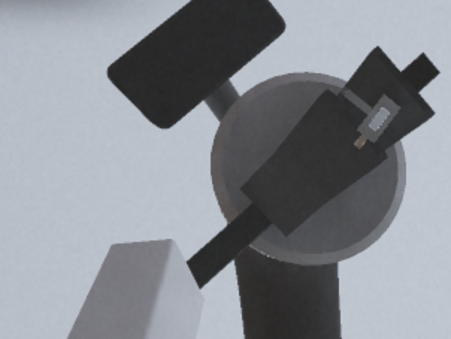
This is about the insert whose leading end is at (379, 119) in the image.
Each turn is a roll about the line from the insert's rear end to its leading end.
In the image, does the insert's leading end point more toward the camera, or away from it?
toward
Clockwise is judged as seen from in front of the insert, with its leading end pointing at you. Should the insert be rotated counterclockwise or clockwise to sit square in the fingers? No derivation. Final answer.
clockwise
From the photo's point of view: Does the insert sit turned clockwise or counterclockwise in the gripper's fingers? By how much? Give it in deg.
counterclockwise, 10°
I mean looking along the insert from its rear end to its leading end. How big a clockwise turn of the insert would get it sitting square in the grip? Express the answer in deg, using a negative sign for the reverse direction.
-10
